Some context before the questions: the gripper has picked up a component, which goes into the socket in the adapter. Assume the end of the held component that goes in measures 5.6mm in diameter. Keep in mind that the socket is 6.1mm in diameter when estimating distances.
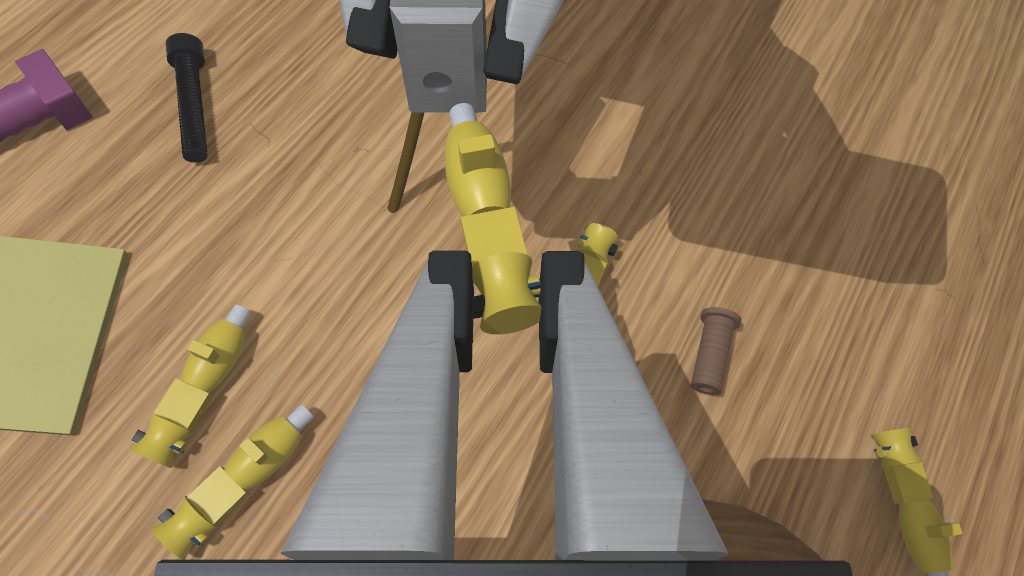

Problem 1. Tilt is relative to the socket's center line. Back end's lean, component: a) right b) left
a
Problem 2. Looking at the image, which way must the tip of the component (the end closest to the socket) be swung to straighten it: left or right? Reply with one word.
right
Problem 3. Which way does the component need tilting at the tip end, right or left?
Right
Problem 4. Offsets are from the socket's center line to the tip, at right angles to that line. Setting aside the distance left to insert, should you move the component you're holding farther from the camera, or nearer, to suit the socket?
Nearer
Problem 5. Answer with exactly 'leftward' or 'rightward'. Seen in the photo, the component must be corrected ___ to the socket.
leftward
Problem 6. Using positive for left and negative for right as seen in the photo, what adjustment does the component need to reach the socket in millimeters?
+5.4 mm
